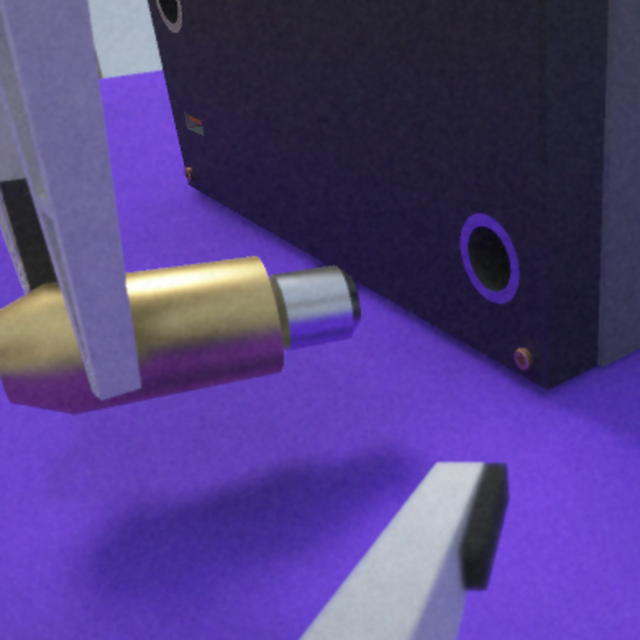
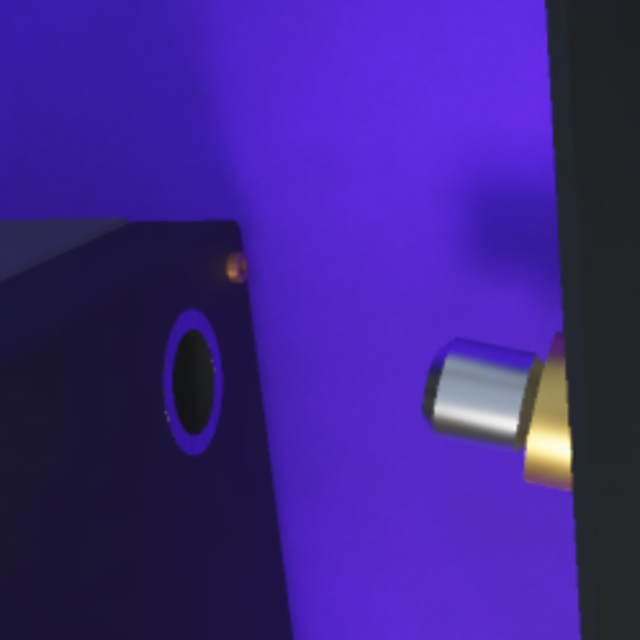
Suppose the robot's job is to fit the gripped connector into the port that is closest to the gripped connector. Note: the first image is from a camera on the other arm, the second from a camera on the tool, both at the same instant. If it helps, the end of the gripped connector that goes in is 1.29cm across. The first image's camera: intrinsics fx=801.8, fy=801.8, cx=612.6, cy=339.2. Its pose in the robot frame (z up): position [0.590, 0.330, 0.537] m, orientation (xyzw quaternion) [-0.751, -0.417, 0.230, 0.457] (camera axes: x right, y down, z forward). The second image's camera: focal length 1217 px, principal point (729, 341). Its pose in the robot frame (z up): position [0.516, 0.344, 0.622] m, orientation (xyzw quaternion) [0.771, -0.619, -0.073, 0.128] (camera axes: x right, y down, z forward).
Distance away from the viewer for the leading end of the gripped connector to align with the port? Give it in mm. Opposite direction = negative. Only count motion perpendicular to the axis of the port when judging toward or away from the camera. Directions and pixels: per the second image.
-0.1

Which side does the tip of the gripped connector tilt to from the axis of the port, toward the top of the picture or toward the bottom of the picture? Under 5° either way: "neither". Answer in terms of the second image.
Up

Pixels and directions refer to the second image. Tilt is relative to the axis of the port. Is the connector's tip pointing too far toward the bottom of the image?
No

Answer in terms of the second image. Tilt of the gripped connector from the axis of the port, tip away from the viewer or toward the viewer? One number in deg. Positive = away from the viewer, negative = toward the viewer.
-1.4

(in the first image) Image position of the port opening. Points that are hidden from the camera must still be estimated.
(489, 259)

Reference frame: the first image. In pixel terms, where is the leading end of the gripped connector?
(352, 300)

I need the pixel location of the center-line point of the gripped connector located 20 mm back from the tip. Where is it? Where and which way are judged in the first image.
(228, 321)

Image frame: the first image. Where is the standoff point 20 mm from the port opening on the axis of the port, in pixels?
(402, 287)

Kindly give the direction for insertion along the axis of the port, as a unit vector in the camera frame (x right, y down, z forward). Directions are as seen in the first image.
[0.69, -0.32, 0.65]

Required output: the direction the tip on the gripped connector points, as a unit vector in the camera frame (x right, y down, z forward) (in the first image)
[0.83, -0.19, 0.52]

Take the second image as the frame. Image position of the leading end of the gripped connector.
(432, 383)

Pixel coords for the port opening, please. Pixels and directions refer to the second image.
(194, 382)

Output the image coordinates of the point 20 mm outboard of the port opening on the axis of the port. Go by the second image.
(356, 378)

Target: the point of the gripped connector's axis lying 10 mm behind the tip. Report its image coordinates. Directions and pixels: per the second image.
(510, 400)

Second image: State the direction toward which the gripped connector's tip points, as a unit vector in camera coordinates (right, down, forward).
[-0.98, -0.21, -0.06]

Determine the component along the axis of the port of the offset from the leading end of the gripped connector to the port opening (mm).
29.4

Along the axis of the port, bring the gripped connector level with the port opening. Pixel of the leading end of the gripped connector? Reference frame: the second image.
(194, 389)

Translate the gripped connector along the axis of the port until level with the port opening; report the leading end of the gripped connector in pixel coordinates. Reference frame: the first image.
(486, 257)
